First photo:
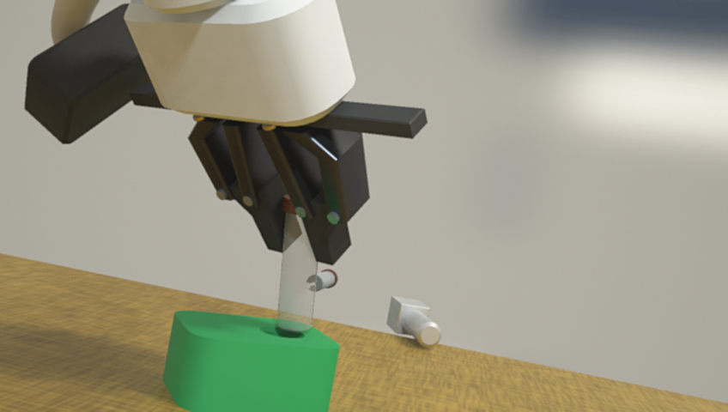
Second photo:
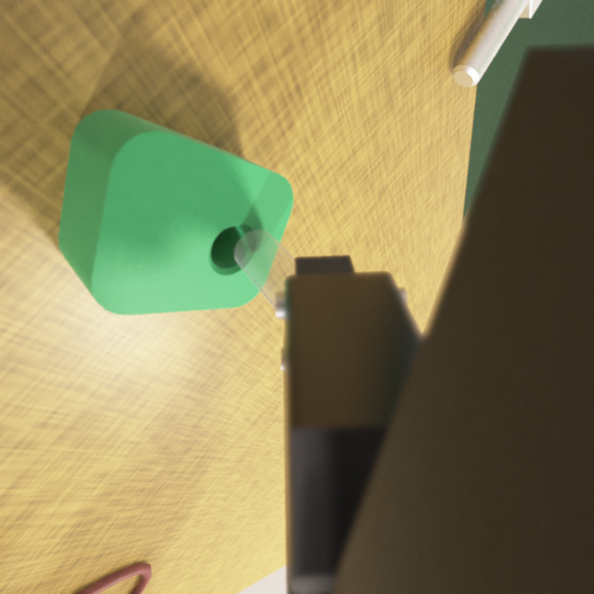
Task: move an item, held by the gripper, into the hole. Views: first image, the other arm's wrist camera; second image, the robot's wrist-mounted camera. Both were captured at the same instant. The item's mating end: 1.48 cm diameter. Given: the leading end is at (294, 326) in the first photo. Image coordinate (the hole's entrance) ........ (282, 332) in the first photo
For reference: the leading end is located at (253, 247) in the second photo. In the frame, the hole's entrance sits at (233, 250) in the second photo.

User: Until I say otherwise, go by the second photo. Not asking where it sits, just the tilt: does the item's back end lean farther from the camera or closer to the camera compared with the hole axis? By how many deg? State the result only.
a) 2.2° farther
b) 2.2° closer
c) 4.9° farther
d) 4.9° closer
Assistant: d
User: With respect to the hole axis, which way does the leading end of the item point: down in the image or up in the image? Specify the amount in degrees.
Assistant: Up, 9.9°
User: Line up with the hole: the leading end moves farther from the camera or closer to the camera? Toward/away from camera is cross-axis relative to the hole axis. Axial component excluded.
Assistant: Closer
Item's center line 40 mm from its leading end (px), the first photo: (302, 233)
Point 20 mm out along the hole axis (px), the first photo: (290, 284)
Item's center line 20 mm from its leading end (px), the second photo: (283, 280)
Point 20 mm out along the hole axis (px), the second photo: (272, 277)
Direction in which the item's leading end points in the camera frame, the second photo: [-0.54, -0.59, 0.60]
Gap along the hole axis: 2 mm
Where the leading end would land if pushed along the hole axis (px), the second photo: (248, 244)
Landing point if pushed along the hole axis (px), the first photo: (293, 332)
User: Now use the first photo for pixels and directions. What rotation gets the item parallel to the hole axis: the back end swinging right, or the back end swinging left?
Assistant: Right
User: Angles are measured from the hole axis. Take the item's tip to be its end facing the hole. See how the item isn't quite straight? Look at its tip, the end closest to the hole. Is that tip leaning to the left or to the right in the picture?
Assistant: Right
